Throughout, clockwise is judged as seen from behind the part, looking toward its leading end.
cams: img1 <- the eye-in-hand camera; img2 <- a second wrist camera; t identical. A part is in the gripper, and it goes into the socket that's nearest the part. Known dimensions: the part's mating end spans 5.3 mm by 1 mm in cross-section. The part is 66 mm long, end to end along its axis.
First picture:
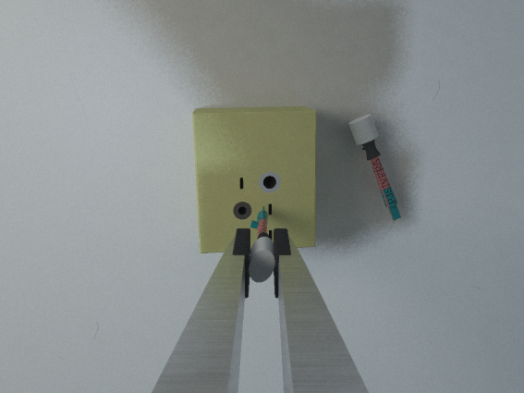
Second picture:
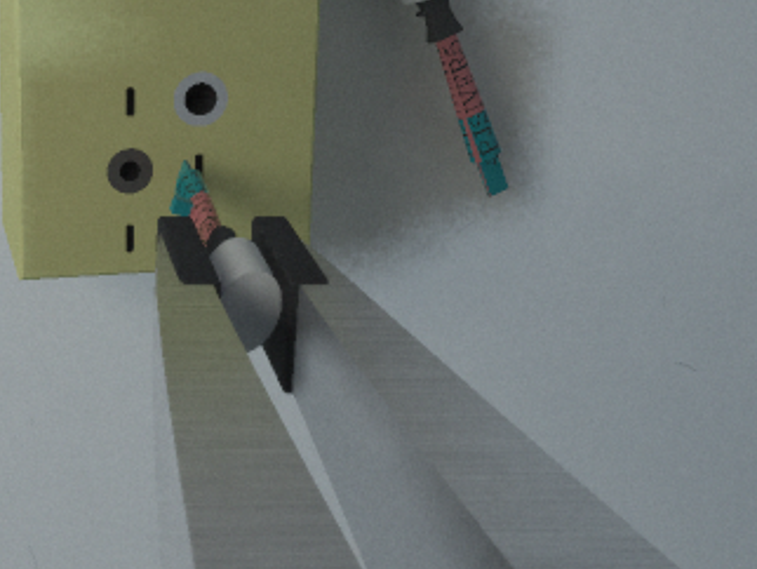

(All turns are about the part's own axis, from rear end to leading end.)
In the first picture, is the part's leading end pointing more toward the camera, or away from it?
Away
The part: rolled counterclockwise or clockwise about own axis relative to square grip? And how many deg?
Clockwise, 17°
